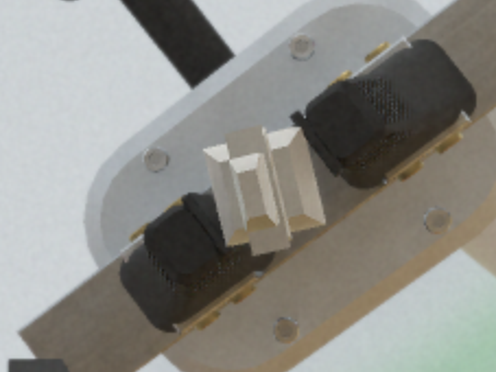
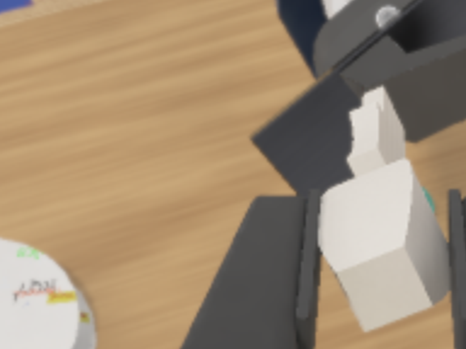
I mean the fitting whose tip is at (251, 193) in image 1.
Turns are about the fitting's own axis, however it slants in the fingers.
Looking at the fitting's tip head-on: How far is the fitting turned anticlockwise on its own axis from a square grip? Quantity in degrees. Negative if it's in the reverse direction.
-24

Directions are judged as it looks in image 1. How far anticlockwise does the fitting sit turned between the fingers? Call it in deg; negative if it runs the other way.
-24

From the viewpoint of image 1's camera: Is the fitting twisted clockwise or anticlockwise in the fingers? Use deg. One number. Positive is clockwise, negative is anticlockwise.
24

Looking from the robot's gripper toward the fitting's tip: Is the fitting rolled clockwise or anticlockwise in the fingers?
Anticlockwise

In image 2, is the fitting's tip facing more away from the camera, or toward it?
Away
